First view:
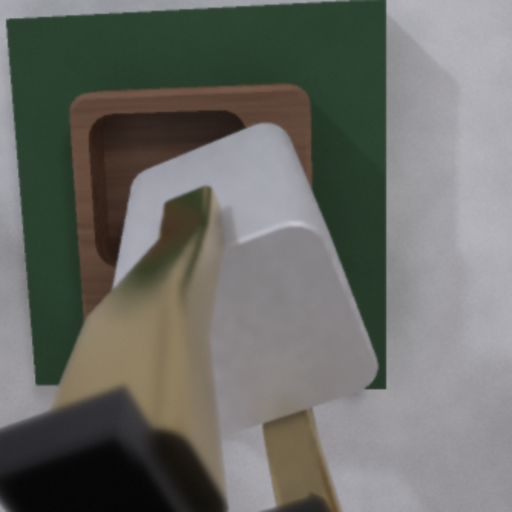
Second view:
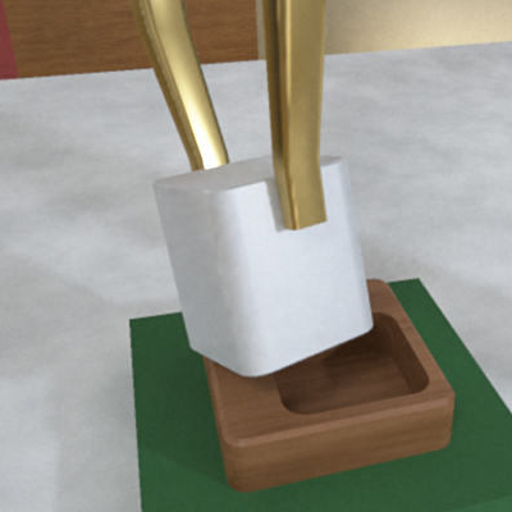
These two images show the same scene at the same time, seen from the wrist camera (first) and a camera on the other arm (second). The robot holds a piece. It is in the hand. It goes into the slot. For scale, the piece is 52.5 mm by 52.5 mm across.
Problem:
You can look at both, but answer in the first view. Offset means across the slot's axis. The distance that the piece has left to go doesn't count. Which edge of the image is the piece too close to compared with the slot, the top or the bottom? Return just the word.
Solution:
bottom
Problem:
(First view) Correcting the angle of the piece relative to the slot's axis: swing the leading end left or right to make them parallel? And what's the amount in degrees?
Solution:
right, 6.1 degrees
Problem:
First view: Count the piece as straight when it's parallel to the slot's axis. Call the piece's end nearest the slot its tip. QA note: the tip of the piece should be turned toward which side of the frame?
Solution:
Right
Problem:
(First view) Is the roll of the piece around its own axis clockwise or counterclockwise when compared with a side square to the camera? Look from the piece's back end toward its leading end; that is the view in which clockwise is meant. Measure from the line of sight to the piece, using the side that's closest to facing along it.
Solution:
counterclockwise
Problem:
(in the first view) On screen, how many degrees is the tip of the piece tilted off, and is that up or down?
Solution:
15.7°, up
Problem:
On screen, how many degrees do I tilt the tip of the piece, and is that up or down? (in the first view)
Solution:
15.7°, down
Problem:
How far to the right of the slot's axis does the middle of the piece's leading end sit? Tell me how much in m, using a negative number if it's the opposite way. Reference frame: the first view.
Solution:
0.0216
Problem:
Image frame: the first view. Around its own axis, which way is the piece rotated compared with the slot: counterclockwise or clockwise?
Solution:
counterclockwise
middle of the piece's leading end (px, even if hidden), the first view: (232, 216)
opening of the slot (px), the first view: (169, 191)
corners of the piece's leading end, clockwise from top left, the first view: (125, 179), (278, 116), (334, 250), (192, 302)
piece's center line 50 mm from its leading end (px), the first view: (243, 311)
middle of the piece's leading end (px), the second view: (281, 336)
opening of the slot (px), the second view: (343, 358)
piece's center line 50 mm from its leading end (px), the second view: (254, 202)
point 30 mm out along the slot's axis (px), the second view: (344, 289)
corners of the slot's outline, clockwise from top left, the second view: (258, 329), (389, 309), (436, 389), (286, 419)
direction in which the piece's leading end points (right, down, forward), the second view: [0.13, 0.95, 0.28]
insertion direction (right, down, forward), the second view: [-0.06, 0.87, 0.50]
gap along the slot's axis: 0.0092 m
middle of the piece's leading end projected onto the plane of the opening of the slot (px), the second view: (282, 357)
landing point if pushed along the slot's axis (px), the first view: (233, 209)
